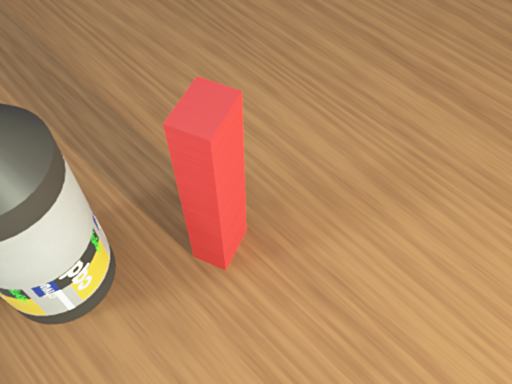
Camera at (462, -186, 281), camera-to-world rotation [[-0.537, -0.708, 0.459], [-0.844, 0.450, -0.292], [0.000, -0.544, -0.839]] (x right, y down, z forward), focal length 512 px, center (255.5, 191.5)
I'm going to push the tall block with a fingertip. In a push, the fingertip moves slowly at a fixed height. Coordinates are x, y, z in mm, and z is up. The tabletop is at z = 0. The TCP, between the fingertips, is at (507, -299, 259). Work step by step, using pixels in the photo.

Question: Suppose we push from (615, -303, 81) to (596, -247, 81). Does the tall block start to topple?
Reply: Center of mass: (213, 188)
Path: (287, 93) to (214, 163)
The push is 81 mm up, and the edge of the base is 16 mm past the center of mass.
Tipping takes table friction over about 0.2, and most tables have more.
Answer: Yes.
